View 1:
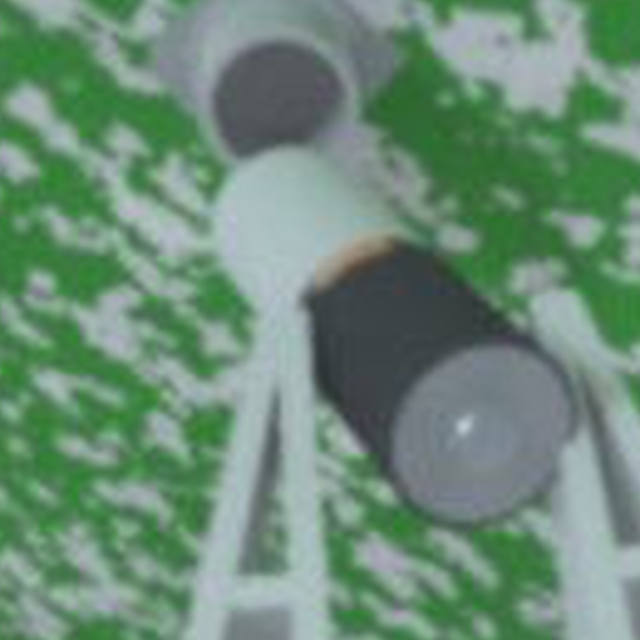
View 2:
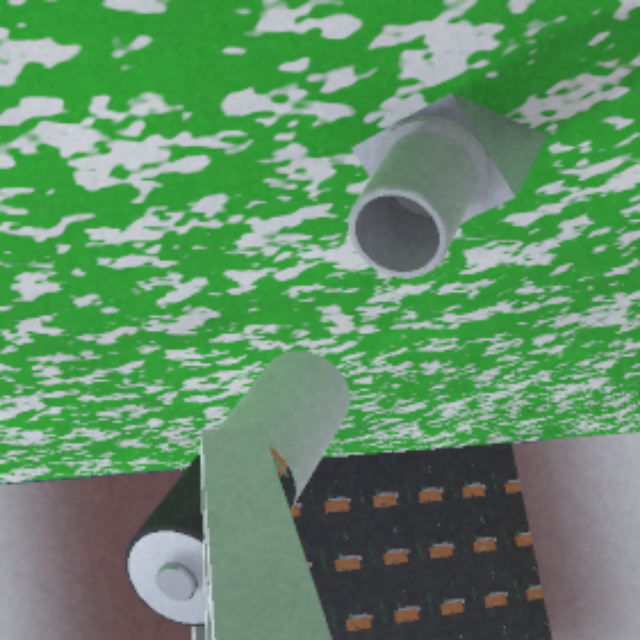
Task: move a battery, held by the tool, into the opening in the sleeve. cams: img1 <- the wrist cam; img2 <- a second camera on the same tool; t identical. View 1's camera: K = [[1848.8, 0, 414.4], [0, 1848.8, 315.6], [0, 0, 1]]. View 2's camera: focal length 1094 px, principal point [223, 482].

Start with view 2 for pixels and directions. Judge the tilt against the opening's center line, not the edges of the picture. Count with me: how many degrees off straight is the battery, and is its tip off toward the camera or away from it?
14 degrees, away from the camera.
